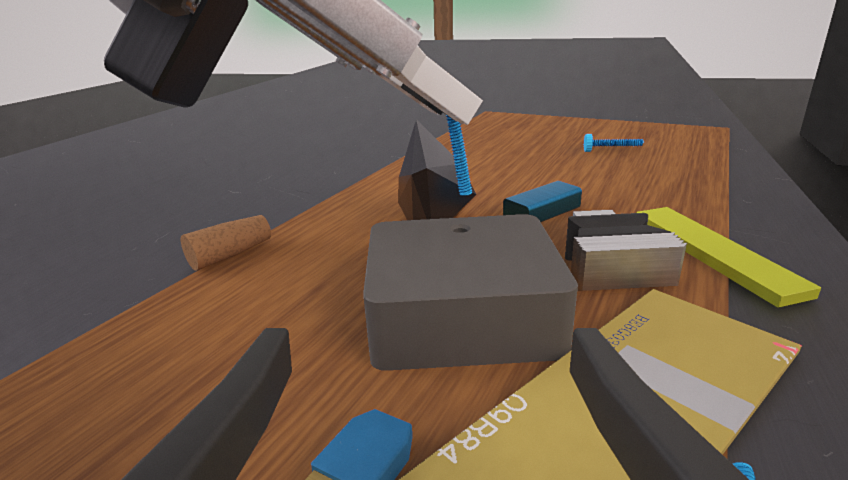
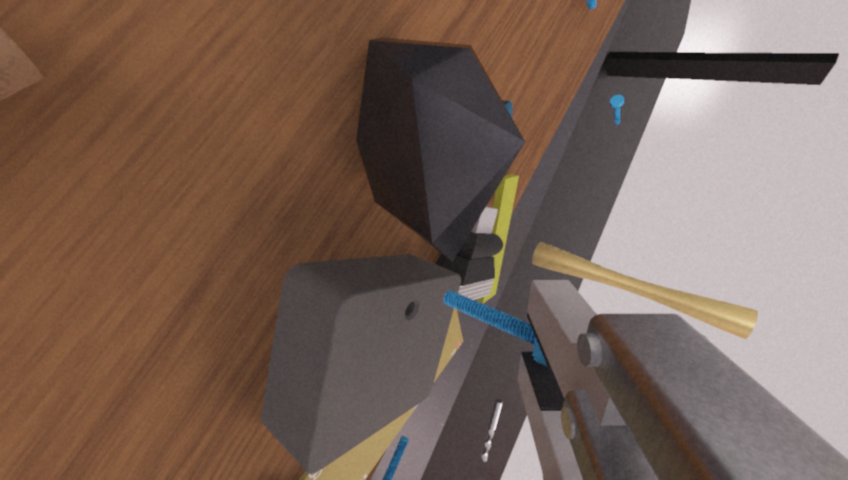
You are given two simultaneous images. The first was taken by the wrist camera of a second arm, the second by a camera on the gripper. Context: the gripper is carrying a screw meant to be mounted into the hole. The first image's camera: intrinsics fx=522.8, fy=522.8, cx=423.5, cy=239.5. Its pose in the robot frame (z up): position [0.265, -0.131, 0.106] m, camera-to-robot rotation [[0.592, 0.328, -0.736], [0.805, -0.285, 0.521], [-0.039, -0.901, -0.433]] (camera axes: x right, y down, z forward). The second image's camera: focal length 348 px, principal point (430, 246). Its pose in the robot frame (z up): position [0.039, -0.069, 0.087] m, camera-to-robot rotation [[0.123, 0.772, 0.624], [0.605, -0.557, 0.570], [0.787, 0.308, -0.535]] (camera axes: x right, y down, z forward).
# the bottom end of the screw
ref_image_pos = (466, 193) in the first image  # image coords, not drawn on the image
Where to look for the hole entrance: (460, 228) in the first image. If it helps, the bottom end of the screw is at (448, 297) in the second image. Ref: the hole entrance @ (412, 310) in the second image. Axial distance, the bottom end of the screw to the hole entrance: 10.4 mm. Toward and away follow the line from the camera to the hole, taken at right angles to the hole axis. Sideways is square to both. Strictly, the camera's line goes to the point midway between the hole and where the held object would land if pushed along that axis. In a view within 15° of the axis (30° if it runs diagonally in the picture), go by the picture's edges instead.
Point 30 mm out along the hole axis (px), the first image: (459, 149)
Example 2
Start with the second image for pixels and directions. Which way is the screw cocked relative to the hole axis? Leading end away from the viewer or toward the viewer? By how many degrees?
Away, 9.8°
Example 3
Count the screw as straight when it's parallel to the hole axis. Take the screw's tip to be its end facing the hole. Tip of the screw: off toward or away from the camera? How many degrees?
Away, 9.8°
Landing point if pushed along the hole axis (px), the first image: (466, 218)
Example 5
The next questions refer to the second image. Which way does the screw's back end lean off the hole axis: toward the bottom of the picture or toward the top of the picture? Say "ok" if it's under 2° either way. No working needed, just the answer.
ok
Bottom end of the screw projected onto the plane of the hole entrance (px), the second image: (423, 285)
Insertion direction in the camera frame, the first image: [0.04, 0.90, 0.43]
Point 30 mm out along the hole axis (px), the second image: (489, 351)
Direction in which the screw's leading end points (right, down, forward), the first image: [0.19, 0.92, 0.36]
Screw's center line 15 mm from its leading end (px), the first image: (459, 155)
